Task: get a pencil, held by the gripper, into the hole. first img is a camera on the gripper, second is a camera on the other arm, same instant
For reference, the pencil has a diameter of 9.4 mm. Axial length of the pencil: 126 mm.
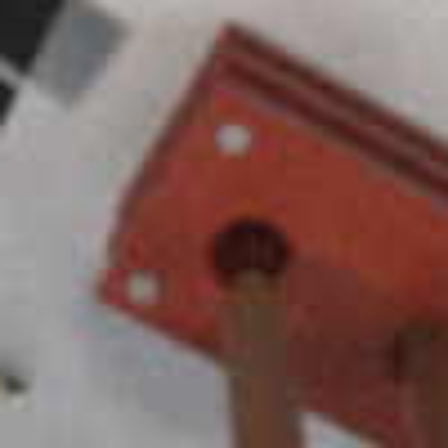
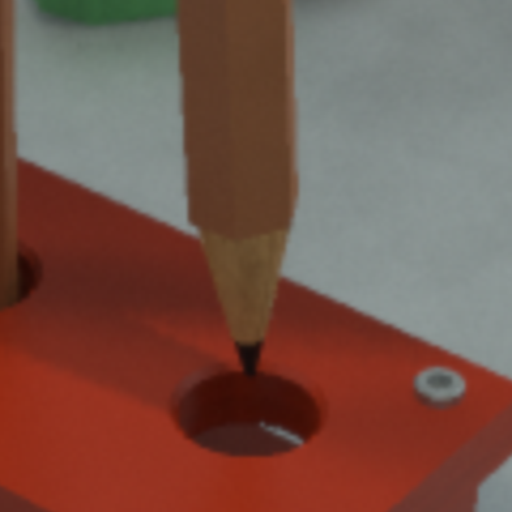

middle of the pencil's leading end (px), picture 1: (249, 267)
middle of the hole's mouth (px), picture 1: (250, 258)
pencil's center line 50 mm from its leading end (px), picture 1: (266, 436)
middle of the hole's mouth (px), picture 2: (248, 407)
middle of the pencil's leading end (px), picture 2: (250, 373)
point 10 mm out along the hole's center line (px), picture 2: (252, 309)
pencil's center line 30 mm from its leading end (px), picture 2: (237, 57)
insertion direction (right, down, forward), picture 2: [-0.07, 0.84, 0.53]
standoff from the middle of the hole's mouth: 3.5 mm
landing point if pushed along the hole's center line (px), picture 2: (248, 407)
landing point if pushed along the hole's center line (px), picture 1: (250, 258)

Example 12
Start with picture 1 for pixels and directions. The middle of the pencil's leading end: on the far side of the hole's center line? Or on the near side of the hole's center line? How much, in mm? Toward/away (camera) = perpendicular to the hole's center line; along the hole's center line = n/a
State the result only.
0.0 mm

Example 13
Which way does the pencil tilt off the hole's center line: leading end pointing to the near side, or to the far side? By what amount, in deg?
0 degrees

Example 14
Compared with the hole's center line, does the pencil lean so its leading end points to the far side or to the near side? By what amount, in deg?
0 degrees
